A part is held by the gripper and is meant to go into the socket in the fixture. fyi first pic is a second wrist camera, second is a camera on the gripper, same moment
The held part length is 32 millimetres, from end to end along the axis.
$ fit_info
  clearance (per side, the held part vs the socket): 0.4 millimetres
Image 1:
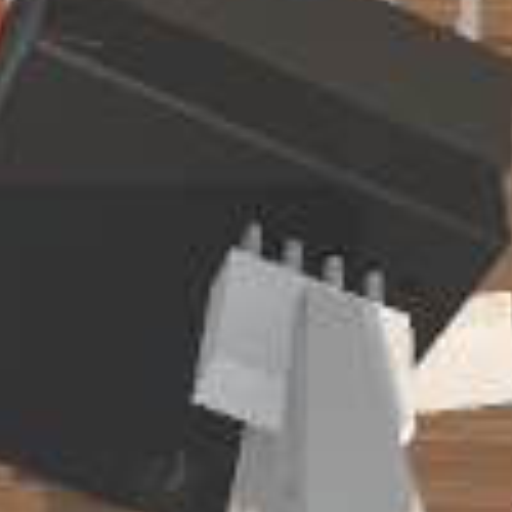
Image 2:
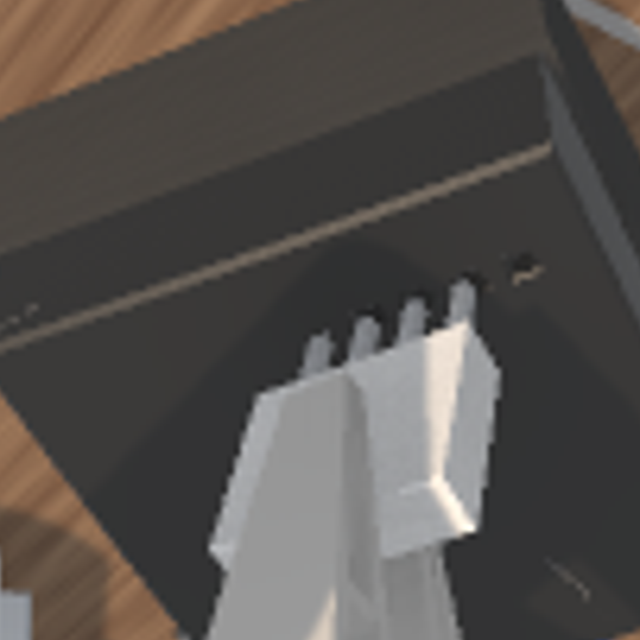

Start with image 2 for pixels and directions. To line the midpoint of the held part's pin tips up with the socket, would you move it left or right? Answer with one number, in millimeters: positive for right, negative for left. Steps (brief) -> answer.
Tip at (392, 316), socket at (445, 292)
Gap along the axis ≈ 1.0 mm
Pushed straight in, it lands at (392, 309)
Its miss has a component of 54.0 px left
Scale that way ≈ 10.71 px/mm
Offset = 54.0 / 10.71 = 5.0 mm
Final answer: 5.0

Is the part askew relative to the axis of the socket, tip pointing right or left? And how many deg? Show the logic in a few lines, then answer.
Tip at (392, 316)
10 mm back along its center line: (377, 380)
If it were straight, that would be at (393, 386)
The difference has a component of 15.0 px left
At about 11.23 px/mm, that's 15.0 / 11.23 = 1.3 mm
Its back end leans asin(1.3 / 10) = 7° that way, so its tip points right
Final answer: 7 degrees right

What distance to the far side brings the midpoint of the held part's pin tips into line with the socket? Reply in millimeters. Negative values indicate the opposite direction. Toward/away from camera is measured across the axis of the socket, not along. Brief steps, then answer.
Image 2: tip at (392, 316), socket at (445, 292)
Image 1: tip at (314, 254), socket at (353, 266)
Let g be the gap along the axis, d the offset away from image 2's camera, and s the offset to the right in image 2
s ≈ -5.0 mm
In image 2 it looks 1.9 mm out along the axis: 0.62 g + 0.78 d + 0.02 s = 1.9
In image 1 it looks -4.5 mm across the axis (right is positive): -0.79 d + 0.62 s = -4.5
Solving: g = 1.0 mm, d = 1.8 mm
Final answer: -1.8

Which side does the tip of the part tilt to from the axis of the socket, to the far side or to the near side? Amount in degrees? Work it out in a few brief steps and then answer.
Tip at (392, 316)
10 mm back along its center line: (377, 380)
If it were straight, that would be at (393, 386)
The difference has a component of 6.3 px to the near side
At about 8.4 px/mm, that's 6.3 / 8.4 = 0.8 mm
Its back end leans asin(0.8 / 10) = 5° that way, so its tip points to the far side
Final answer: 5 degrees to the far side
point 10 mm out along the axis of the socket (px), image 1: (355, 323)
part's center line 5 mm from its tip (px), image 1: (312, 276)
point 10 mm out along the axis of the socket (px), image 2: (449, 362)
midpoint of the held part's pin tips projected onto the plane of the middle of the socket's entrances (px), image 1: (314, 249)
